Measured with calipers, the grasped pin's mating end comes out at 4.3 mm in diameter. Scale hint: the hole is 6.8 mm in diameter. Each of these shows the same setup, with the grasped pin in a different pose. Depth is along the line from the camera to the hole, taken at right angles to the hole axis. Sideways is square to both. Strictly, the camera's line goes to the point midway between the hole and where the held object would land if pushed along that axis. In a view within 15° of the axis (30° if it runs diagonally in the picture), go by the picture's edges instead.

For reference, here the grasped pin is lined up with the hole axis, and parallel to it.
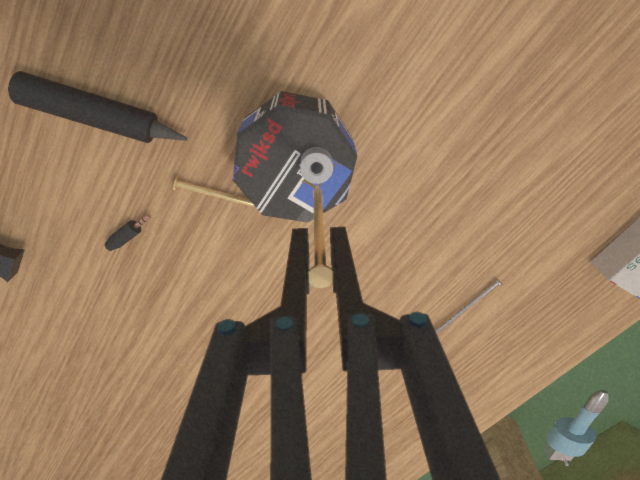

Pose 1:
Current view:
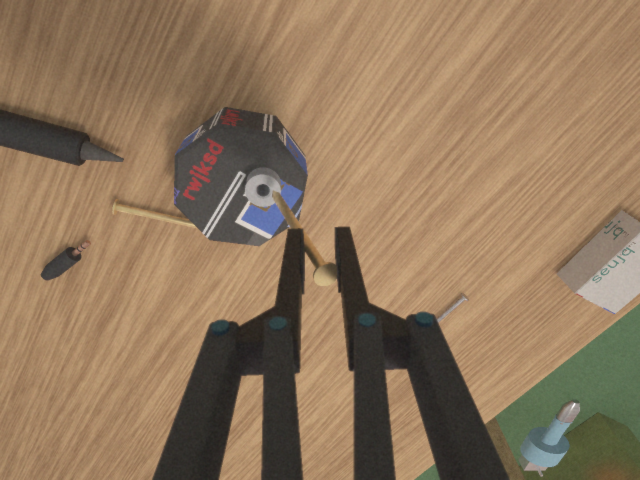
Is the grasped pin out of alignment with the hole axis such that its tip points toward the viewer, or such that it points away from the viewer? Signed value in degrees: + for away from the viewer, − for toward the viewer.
3

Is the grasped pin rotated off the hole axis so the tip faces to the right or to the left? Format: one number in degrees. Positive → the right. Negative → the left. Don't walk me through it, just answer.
-15

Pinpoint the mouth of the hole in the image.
(263, 191)

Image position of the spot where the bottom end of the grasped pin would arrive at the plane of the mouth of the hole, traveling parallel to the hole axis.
(273, 186)

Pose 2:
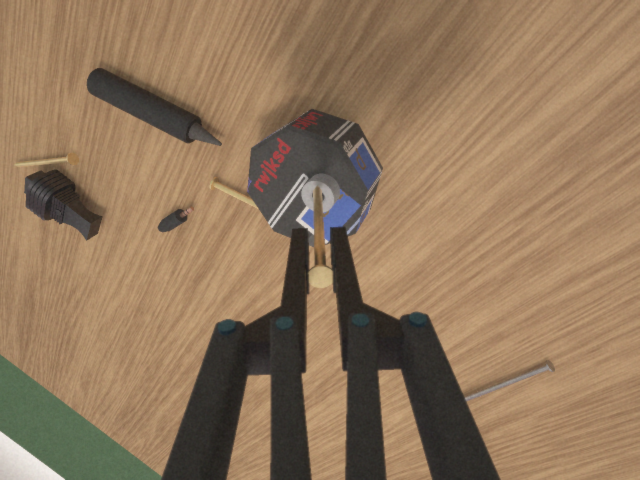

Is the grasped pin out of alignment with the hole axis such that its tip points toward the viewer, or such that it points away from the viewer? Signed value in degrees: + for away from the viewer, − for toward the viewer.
15

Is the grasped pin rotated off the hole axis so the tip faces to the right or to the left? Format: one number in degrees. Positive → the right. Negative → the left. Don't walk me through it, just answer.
-17

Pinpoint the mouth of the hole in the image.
(317, 197)

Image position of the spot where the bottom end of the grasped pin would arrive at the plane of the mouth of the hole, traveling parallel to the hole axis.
(317, 185)

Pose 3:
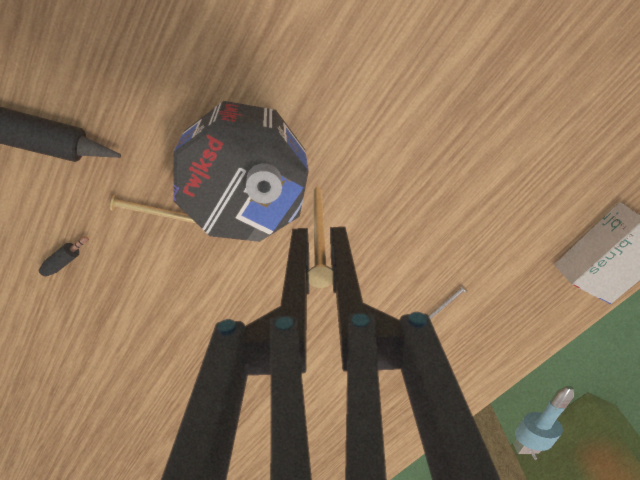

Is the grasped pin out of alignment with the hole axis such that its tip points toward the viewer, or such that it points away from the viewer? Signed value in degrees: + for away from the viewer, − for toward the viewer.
2

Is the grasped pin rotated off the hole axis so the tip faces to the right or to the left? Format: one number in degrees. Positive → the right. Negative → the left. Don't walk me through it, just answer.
4

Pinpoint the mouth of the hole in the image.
(263, 187)

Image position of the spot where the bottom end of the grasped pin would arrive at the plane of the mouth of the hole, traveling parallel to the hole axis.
(316, 183)

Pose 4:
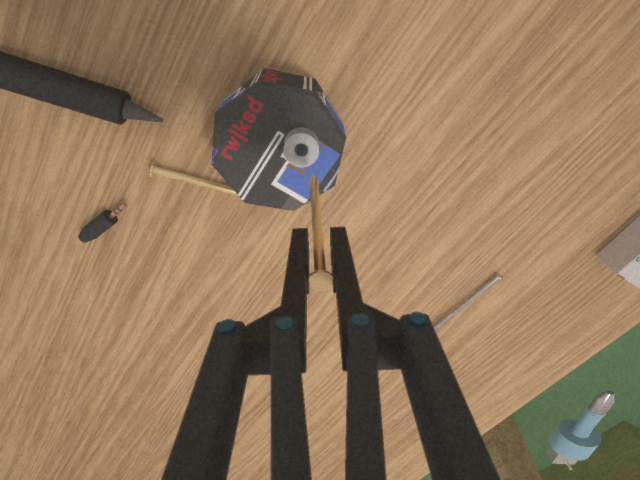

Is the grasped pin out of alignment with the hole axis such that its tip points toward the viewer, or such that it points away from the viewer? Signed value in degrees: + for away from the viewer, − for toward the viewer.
-7

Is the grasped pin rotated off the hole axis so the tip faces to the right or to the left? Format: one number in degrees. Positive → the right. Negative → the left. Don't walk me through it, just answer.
-2

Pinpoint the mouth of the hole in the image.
(301, 150)

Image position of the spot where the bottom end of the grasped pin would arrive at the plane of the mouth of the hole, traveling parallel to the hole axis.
(313, 166)

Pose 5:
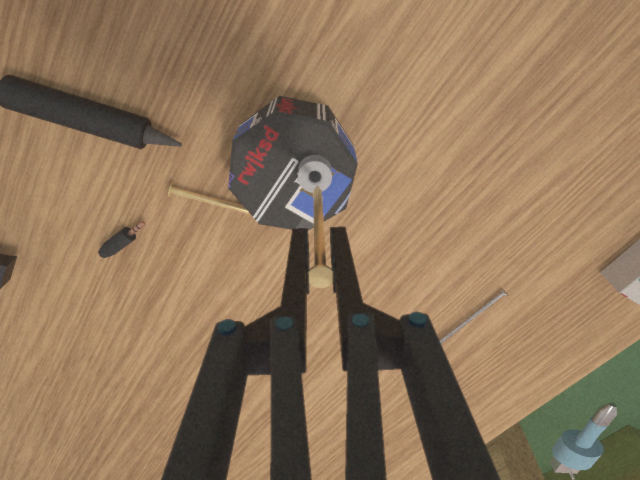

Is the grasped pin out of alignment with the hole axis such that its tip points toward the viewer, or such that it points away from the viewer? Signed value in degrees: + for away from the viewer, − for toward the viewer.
0

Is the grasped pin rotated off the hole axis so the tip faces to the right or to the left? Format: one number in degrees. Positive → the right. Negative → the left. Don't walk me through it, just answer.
-1

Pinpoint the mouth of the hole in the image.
(314, 177)

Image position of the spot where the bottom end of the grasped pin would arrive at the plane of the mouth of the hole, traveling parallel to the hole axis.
(317, 176)

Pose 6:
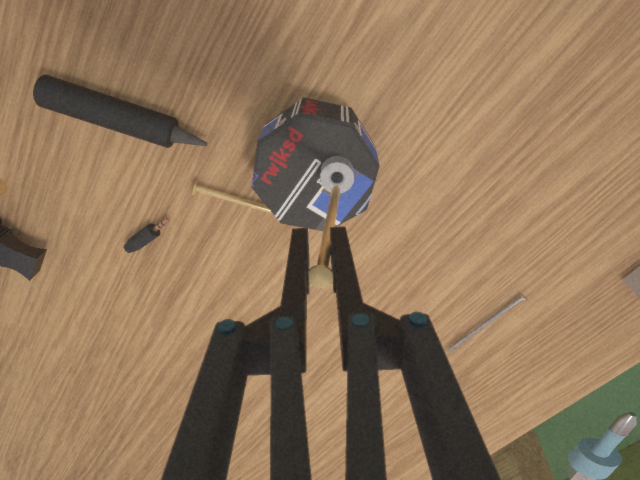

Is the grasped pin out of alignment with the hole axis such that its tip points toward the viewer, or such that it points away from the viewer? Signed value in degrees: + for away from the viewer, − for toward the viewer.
0

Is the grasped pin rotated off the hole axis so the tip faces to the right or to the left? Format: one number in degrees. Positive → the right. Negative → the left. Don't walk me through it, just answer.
4

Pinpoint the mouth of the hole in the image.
(337, 178)

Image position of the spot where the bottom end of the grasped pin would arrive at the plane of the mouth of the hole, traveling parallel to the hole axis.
(336, 173)

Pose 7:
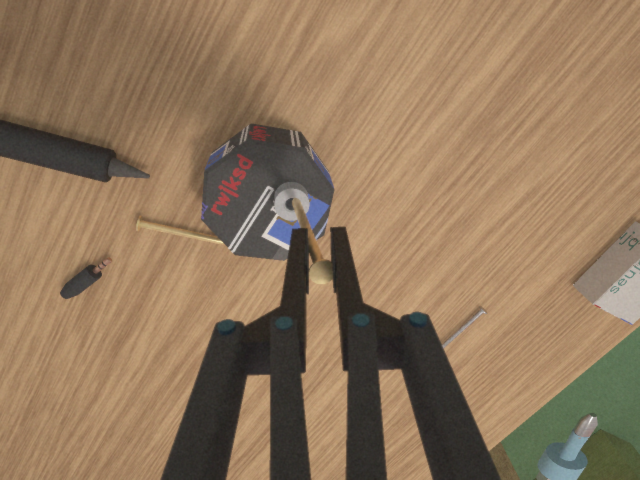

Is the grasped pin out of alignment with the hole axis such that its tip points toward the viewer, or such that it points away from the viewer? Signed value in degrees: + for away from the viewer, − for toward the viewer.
3

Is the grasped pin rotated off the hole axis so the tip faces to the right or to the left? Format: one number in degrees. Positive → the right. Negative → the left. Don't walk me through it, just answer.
-5

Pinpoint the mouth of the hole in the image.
(291, 204)

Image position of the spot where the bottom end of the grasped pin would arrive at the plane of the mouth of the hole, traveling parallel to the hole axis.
(294, 197)
